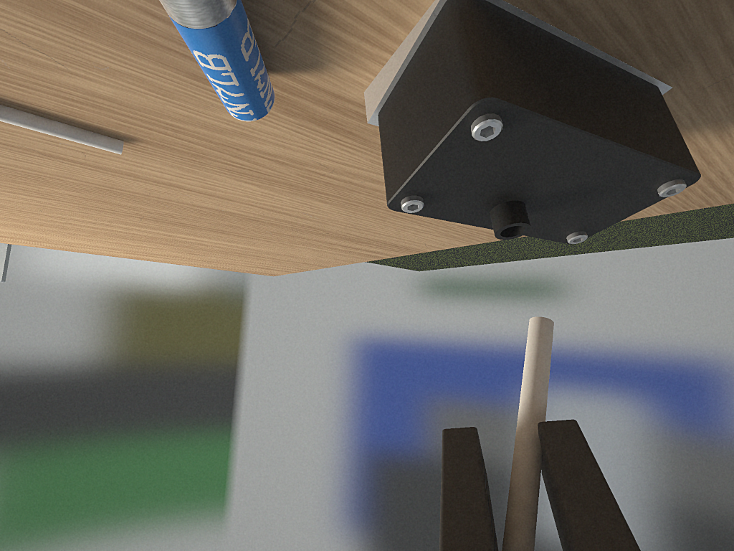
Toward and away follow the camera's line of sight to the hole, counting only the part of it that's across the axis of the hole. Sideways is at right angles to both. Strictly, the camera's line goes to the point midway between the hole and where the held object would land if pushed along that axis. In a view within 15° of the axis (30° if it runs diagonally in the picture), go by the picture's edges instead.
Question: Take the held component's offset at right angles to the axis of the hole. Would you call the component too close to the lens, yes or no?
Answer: No
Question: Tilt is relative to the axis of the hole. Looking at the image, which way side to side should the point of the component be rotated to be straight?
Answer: Left
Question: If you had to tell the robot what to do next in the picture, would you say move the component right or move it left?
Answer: I'd say move it left.
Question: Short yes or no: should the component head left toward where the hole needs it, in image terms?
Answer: Yes
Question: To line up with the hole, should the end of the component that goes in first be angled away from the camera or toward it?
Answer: toward
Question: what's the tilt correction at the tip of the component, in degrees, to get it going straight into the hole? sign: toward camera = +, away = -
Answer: +14°
